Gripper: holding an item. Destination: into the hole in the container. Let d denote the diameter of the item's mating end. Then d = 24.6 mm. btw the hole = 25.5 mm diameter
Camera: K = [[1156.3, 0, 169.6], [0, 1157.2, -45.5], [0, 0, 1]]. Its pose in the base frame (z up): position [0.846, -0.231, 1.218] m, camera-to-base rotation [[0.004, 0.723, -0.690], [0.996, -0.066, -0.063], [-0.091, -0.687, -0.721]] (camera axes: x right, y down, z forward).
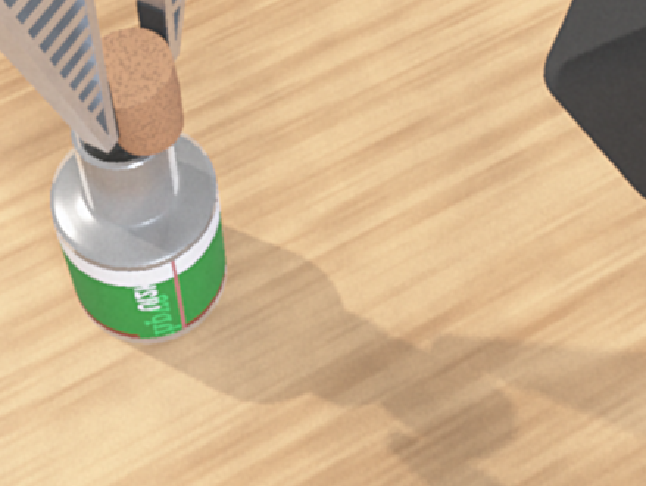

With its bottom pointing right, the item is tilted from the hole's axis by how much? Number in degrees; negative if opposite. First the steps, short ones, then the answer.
Bottom at [148, 123]
30 mm back along its center line: [126, 67]
If it were straight, that would be at [137, 60]
The difference has a component of 12.1 px left
At about 3.64 px/mm, that's 12.1 / 3.64 = 3.3 mm
Its upper end leans asin(3.3 / 30) = 6° that way, so its bottom points right
=> 6
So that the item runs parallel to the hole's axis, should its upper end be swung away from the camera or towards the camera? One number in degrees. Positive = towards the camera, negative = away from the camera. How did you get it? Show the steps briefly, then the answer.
If it were straight, the item would be seen about 36° from end-on
It's seen about 33° from end-on
Its upper end leans 36 - 33 = 3° towards the camera, so its bottom points away from the camera
=> -3
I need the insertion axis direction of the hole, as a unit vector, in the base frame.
[0.00, 0.00, -1.00]
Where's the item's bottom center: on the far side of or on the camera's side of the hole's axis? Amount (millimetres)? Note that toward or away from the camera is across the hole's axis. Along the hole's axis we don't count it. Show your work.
Bottom at [148, 123], hole at [119, 126]
Gap along the axis ≈ 3.3 mm
Pushed straight in, it lands at [150, 130]
Its miss has a component of 9.6 px towards the camera
Scale that way ≈ 2.76 px/mm
Offset = 9.6 / 2.76 = 3.5 mm
=> 3.5 mm to the camera's side
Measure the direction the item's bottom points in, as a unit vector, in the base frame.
[-0.07, 0.10, -0.99]
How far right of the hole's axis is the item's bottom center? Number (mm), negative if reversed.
8.6
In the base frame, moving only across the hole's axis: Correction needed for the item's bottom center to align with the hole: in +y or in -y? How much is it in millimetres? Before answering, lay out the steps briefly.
Move right ≈ -8.6 mm, along [-0.18, 0.98, 0.00]
Move away from the camera ≈ 3.5 mm, along [-0.98, -0.18, 0.00]
y: -8.6 × 0.98 + 3.5 × -0.18 = -9.1 mm
=> 9.1 mm -y
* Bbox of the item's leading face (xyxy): [114, 93, 184, 155]
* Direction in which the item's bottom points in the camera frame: [0.19, 0.62, 0.76]
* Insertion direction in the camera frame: [0.09, 0.69, 0.72]
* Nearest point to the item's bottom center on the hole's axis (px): [118, 120]
